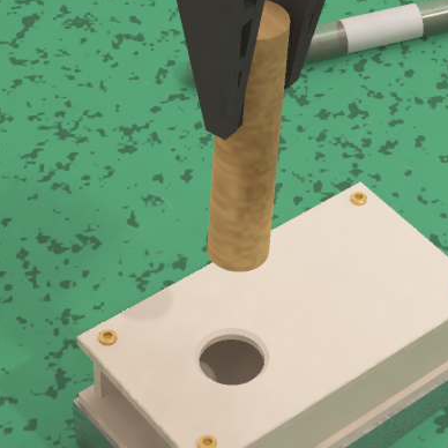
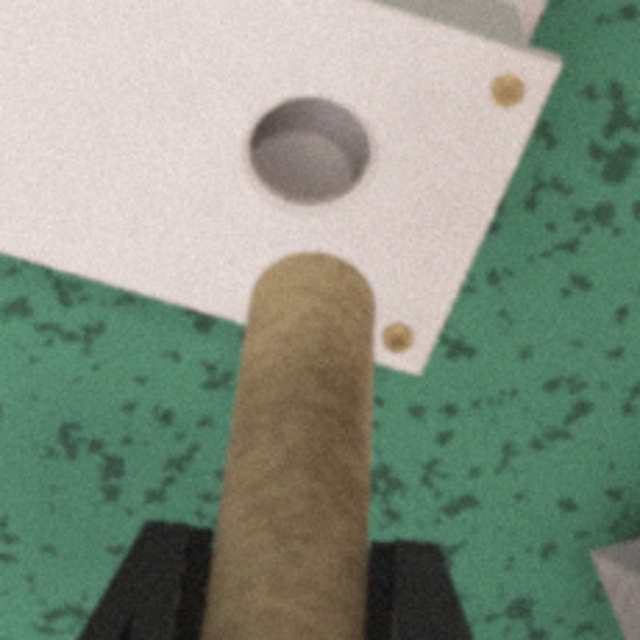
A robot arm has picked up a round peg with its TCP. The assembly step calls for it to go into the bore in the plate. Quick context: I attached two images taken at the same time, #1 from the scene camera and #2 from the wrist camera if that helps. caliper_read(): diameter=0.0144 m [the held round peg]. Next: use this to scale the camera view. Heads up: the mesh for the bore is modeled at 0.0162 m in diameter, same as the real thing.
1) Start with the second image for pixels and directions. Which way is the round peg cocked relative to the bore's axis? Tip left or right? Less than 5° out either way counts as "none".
none
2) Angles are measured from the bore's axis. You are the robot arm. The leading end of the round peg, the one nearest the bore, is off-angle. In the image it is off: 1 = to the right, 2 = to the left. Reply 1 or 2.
1
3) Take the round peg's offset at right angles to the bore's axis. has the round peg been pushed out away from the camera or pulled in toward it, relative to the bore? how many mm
pulled in toward the camera, 1 mm
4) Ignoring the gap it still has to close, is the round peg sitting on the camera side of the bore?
Yes
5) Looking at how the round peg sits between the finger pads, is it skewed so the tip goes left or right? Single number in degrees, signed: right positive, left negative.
0
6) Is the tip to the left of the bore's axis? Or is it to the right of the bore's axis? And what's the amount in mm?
1 mm right
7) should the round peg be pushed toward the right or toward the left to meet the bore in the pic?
toward the left
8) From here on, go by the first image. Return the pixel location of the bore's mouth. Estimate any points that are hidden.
[231, 356]
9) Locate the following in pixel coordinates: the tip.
[238, 249]
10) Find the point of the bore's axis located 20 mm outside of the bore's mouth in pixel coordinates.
[234, 300]
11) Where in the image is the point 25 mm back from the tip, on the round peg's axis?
[244, 169]
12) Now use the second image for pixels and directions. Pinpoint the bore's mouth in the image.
[309, 156]
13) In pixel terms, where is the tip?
[312, 305]
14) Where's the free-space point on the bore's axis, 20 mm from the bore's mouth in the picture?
[307, 231]
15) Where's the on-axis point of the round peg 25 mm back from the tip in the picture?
[301, 436]
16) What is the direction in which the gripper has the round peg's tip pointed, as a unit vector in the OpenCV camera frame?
[0.03, -0.51, 0.86]
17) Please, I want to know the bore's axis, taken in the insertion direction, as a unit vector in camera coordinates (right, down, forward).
[-0.01, -0.51, 0.86]
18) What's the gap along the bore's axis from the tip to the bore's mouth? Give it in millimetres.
38 mm
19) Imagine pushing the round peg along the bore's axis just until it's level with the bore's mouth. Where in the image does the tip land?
[315, 151]
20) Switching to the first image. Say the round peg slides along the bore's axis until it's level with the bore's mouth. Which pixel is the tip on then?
[232, 359]
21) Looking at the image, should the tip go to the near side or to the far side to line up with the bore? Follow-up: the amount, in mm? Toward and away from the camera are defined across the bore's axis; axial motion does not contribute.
1 mm to the far side
